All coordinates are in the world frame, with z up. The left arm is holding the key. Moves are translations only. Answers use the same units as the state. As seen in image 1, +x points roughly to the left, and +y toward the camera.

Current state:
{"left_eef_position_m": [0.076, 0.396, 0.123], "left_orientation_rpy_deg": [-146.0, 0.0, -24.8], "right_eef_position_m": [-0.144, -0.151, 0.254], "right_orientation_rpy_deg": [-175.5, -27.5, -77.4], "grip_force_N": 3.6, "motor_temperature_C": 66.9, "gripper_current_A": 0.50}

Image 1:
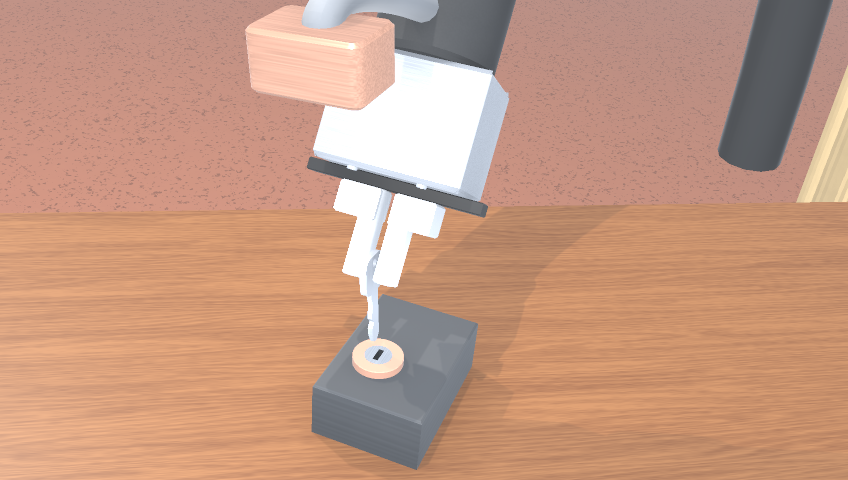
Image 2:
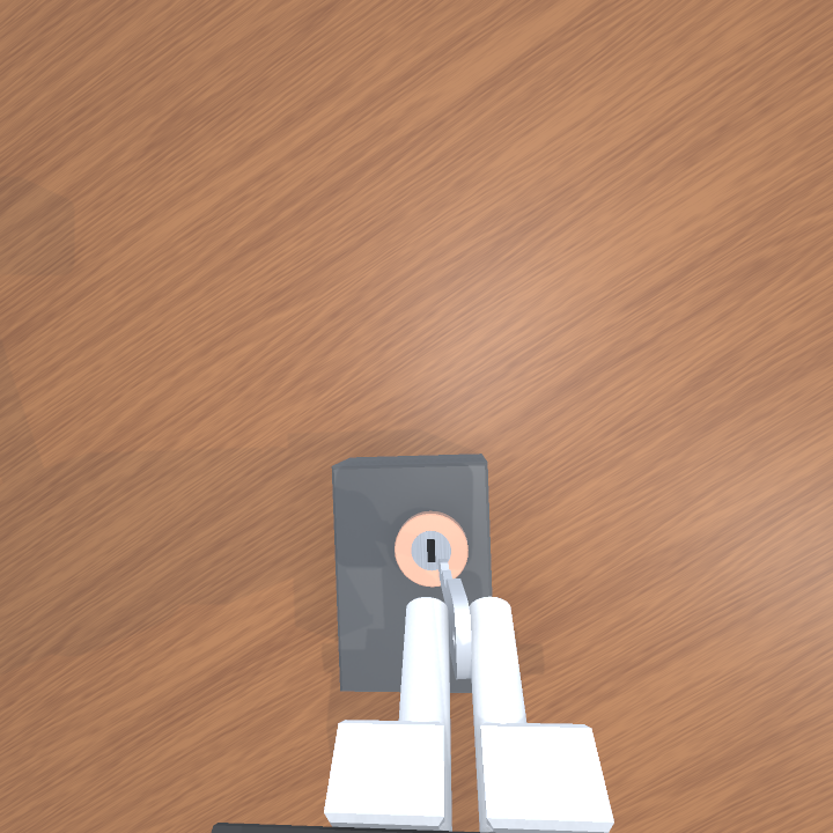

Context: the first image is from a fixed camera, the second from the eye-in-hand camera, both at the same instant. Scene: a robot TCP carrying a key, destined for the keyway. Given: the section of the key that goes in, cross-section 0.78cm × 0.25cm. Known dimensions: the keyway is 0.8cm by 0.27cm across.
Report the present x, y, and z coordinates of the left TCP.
[0.076, 0.396, 0.123]

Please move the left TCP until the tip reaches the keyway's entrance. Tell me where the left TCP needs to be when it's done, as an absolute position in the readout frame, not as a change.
[0.073, 0.399, 0.116]

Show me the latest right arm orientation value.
[-175.5, -27.5, -77.4]

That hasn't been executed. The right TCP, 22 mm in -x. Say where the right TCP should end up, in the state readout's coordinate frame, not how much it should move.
[-0.166, -0.151, 0.254]
